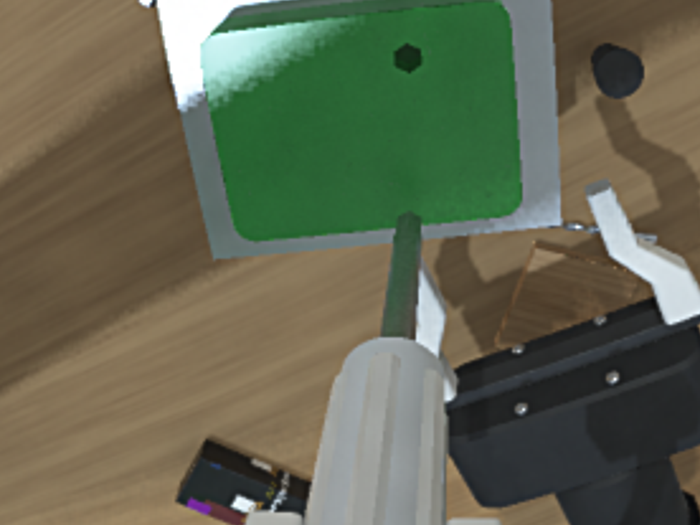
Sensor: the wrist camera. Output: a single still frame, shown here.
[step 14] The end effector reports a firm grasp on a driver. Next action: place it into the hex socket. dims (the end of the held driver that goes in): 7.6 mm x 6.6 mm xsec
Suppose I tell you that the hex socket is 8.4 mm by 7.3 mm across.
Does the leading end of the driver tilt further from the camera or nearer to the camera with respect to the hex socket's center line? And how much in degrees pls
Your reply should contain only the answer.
Further, 1.4°
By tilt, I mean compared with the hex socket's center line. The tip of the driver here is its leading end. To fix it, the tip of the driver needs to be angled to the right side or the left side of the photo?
It needs to be angled to the left side.
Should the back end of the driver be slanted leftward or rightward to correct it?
It should be slanted rightward.
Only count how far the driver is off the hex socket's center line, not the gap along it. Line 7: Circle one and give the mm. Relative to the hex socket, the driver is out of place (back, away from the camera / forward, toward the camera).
Back, away from the camera, 43.1 mm
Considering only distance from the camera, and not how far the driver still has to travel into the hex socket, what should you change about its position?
Move it closer to the camera
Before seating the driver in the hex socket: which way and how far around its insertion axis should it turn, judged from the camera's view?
counterclockwise 8.5°
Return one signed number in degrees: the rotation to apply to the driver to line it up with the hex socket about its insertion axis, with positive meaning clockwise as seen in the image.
-8.5
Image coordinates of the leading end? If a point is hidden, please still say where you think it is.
(409, 222)
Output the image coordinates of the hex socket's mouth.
(408, 58)
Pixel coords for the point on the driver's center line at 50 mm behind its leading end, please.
(399, 321)
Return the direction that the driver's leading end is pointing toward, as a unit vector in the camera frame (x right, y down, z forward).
[0.06, -0.37, 0.93]
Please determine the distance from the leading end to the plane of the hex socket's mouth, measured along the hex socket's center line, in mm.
11.2 mm
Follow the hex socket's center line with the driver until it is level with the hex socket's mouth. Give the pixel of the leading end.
(409, 204)
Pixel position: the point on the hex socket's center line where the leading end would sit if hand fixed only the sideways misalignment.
(408, 70)
